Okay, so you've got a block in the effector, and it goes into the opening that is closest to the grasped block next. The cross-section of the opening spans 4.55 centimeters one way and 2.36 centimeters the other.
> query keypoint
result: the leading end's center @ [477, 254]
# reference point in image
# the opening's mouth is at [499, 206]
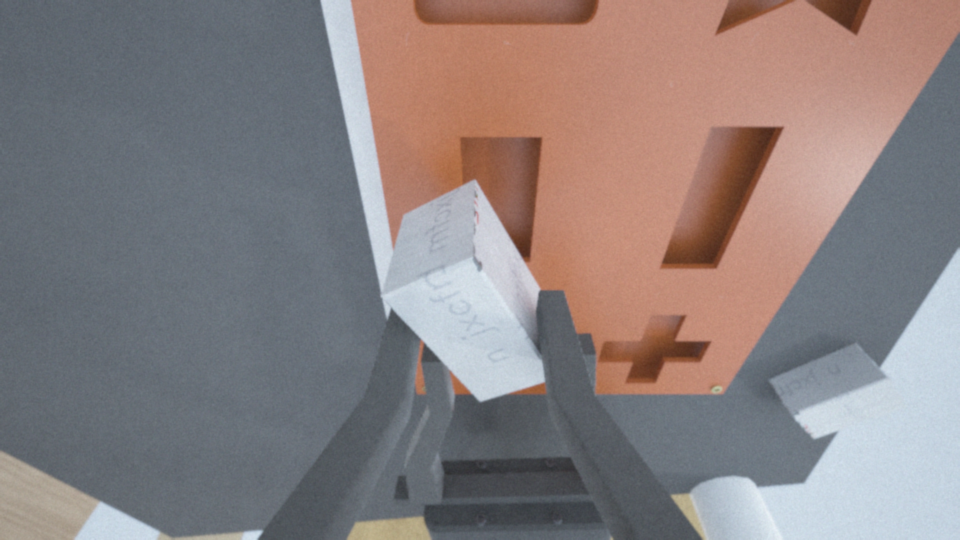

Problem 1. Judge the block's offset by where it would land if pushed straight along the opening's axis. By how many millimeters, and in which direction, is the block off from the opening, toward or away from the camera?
6.9 mm away from the camera
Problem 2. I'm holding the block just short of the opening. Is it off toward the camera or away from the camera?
It's off away from the camera.
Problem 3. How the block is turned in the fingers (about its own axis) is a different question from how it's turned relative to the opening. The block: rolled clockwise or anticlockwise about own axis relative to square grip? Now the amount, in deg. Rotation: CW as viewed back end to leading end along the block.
28.3 degrees anticlockwise
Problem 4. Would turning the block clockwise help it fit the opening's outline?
Yes.
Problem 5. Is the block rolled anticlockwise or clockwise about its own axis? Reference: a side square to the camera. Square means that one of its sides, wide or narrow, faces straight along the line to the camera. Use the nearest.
anticlockwise
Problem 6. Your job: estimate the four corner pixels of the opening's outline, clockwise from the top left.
[460, 136], [542, 136], [530, 262], [464, 262]
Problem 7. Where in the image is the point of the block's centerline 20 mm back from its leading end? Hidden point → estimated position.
[477, 299]
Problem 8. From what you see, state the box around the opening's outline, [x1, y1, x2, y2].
[460, 136, 542, 262]
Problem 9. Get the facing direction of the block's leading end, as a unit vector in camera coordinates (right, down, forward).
[0.00, -0.63, 0.78]
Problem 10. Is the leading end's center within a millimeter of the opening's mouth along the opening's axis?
no
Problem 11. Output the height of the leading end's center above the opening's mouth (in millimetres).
16.1
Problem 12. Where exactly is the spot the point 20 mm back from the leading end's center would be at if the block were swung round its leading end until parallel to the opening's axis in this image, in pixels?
[477, 299]
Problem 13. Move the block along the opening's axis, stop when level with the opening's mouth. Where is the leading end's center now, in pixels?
[477, 225]
